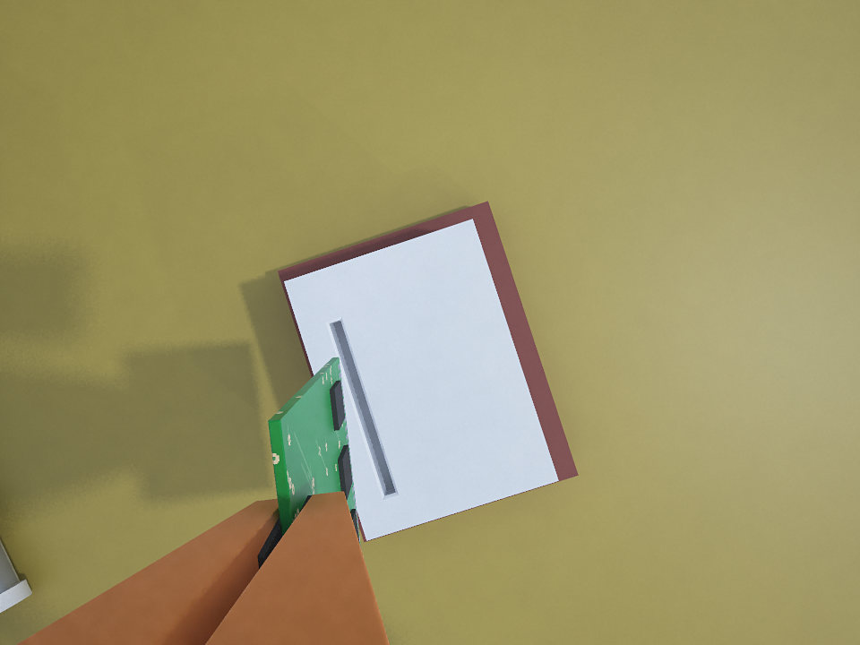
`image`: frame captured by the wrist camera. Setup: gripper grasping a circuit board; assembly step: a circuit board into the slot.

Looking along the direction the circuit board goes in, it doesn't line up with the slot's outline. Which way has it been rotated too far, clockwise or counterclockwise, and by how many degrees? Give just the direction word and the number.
clockwise 12
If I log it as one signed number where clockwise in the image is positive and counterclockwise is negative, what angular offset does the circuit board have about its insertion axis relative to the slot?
12°
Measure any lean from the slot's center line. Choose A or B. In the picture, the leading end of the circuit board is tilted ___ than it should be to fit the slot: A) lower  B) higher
B
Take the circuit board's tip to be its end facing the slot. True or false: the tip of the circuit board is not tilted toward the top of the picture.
False
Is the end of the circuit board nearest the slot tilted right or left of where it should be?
left
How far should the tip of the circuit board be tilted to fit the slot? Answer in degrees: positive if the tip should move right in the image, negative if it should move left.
+5°
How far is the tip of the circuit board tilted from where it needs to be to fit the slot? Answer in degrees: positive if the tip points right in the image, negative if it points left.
-5°
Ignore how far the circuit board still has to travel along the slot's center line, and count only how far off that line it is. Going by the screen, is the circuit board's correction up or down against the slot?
The correction is up on the screen.
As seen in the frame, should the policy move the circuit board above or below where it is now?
Above
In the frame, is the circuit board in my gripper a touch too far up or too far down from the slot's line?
down
